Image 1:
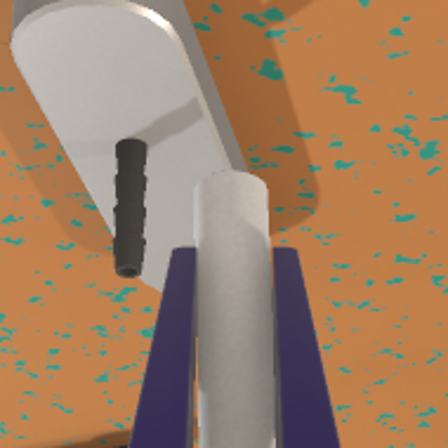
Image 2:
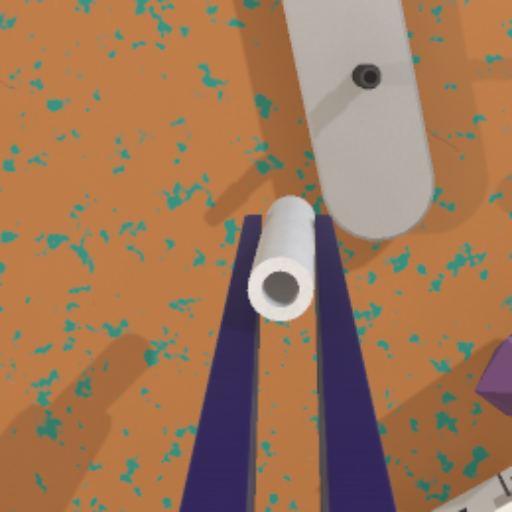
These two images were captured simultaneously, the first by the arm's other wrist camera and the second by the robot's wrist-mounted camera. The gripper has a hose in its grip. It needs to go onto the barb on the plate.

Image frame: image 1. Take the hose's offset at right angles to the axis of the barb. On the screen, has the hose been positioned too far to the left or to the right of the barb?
It has been positioned too far to the right.
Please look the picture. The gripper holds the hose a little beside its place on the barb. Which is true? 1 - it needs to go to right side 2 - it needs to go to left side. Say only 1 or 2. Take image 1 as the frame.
2
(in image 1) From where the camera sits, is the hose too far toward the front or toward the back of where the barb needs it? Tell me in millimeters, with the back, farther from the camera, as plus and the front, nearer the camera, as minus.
-27.6 mm
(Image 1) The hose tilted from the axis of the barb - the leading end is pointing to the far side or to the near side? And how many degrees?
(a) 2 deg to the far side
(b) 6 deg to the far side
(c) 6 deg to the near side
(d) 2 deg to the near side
a
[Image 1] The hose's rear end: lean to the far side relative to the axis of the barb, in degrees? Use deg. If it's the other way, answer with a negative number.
-2
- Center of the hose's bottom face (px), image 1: (230, 189)
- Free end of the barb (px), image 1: (128, 271)
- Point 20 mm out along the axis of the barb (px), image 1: (125, 396)
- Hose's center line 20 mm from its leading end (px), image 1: (235, 324)
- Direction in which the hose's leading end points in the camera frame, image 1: [-0.01, -0.87, 0.49]
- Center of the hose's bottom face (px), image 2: (290, 220)
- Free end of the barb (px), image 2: (370, 77)
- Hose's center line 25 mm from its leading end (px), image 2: (286, 247)
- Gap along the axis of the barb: 2.7 mm
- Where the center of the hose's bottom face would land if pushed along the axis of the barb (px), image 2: (290, 218)
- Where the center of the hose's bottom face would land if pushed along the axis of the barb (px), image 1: (230, 172)
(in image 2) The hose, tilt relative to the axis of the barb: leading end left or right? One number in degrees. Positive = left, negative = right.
-1
